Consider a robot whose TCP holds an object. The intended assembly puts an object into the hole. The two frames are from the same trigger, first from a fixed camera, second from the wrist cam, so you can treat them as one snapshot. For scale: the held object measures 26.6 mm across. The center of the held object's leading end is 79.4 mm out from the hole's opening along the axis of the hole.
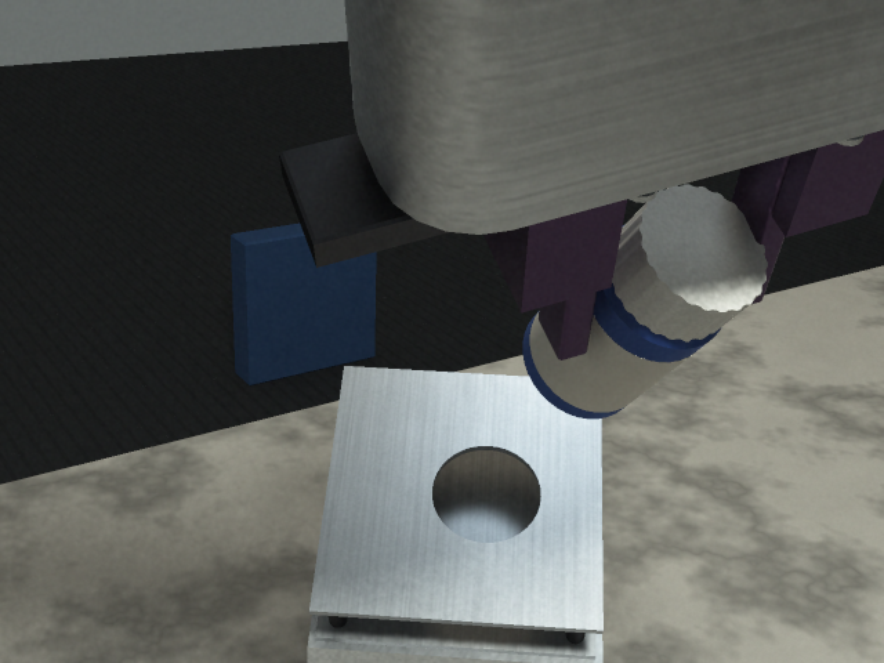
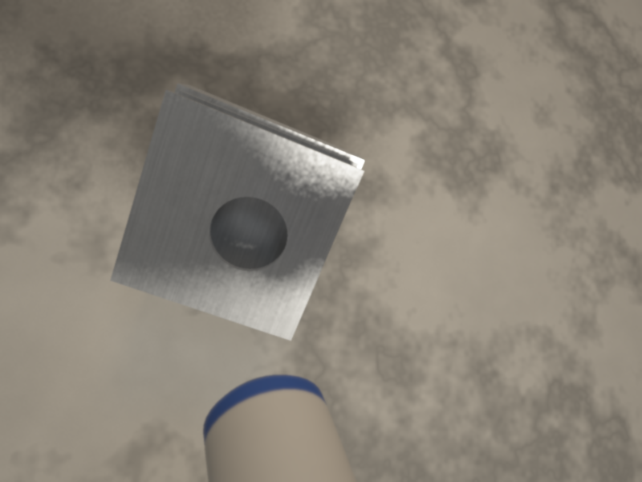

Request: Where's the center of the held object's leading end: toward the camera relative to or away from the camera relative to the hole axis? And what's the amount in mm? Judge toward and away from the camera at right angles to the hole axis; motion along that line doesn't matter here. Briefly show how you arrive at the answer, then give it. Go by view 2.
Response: View 2: leading end at (263, 410), hole at (248, 234)
View 1: leading end at (577, 363), hole at (486, 493)
Let g be the gap along the axis, d the offset away from view 2's camera, and s the offset to the right in view 2
s ≈ 15.6 mm
In view 2 it looks 35.2 mm out along the axis: 0.32 g + 0.94 d - 0.14 s = 35.2
In view 1 it looks 28.2 mm out along the axis: 0.47 g - 0.87 d + 0.12 s = 28.2
Solving: g = 79.5 mm, d = 12.7 mm
Answer: away, 12.7 mm
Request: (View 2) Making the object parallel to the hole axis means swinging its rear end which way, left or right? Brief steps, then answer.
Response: Leading end at (263, 410)
10 mm back along its center line: (273, 451)
If it were straight, that would be at (259, 444)
The difference has a component of 16.1 px right
At about 4.91 px/mm, that's 16.1 / 4.91 = 3.3 mm
Its rear end leans asin(3.3 / 10) = 19° that way, so its leading end points left
Answer: left
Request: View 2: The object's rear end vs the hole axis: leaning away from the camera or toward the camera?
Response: away
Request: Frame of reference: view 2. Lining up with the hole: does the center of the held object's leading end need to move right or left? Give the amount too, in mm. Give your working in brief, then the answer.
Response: Leading end at (263, 410), hole at (248, 234)
Gap along the axis ≈ 79.4 mm
Pushed straight in, it lands at (281, 275)
Its miss has a component of 40.9 px right
Scale that way ≈ 2.62 px/mm
Offset = 40.9 / 2.62 = 15.6 mm
Answer: left, 15.6 mm
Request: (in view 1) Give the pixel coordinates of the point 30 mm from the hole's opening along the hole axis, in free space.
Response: (490, 435)
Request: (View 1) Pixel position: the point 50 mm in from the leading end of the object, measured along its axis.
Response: (701, 249)
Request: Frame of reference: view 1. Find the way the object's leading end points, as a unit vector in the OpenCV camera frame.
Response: [-0.34, 0.42, 0.84]
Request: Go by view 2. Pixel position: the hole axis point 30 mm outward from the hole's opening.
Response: (237, 263)
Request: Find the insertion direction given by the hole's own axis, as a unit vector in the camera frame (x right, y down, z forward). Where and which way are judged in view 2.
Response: [-0.05, -0.30, 0.95]
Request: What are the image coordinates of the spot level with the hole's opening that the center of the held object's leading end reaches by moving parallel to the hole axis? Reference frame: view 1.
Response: (549, 533)
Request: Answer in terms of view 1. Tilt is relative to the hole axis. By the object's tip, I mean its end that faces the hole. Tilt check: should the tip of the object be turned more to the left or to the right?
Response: right
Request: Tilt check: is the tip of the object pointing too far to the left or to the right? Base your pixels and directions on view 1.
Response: left
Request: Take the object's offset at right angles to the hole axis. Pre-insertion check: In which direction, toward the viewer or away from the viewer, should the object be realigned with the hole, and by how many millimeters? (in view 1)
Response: Away from the viewer, 9.8 mm
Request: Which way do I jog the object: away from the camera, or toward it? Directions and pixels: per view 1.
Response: away
